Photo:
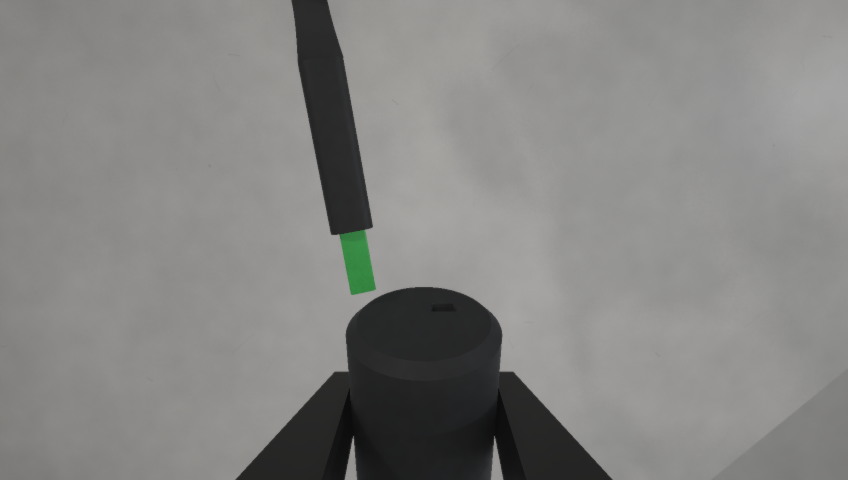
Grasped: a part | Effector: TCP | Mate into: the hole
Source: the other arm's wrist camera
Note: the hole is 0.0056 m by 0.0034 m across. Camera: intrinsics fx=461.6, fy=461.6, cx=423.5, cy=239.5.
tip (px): (363, 290)
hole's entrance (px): (443, 307)
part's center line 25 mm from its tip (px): (340, 171)
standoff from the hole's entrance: 5 mm
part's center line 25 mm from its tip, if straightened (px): (356, 174)
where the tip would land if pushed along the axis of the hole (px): (364, 309)

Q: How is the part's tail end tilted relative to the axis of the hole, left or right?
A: left

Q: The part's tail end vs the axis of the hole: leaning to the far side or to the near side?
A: far side

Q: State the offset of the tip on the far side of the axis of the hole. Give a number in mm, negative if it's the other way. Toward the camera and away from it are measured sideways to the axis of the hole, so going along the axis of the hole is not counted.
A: 0

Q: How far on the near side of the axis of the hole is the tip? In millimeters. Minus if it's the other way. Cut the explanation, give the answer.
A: 0

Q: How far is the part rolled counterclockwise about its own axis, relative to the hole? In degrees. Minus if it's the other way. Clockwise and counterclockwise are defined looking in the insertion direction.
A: 14
